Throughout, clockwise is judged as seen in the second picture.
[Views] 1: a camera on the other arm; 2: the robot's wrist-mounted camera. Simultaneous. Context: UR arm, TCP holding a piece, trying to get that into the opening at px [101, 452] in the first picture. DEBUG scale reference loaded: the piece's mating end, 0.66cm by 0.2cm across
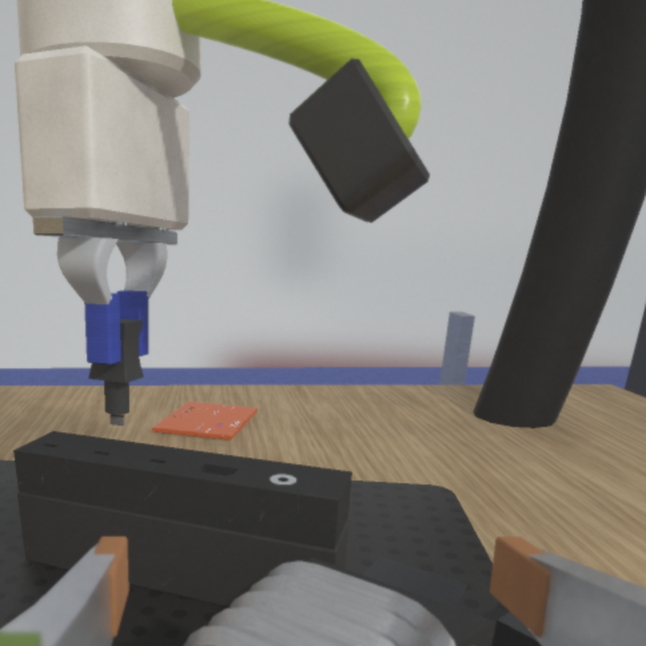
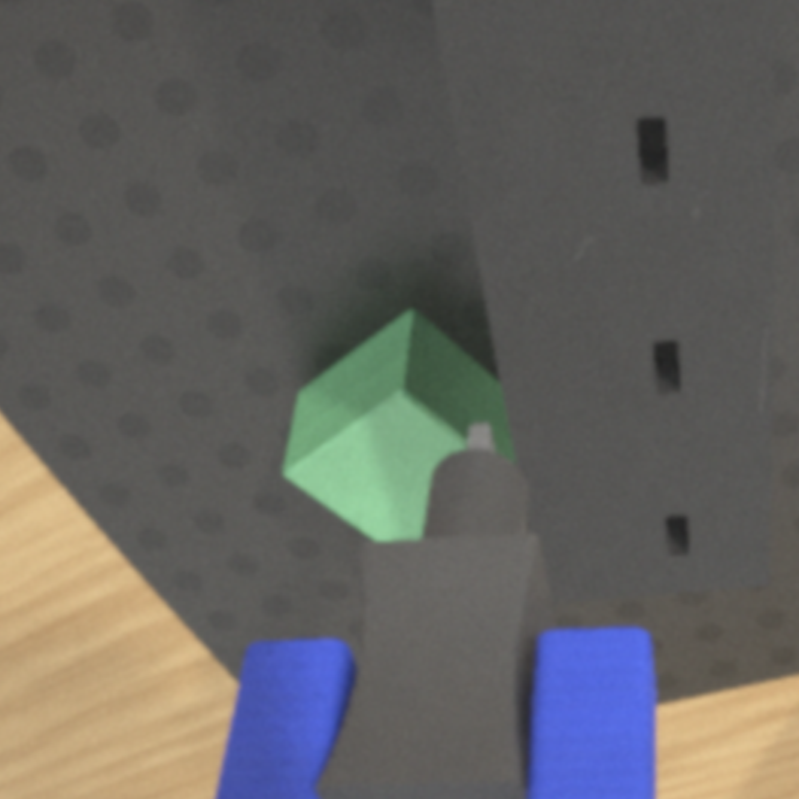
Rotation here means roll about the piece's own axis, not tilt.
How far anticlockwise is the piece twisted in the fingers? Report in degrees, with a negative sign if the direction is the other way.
0
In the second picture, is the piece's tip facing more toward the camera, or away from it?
away
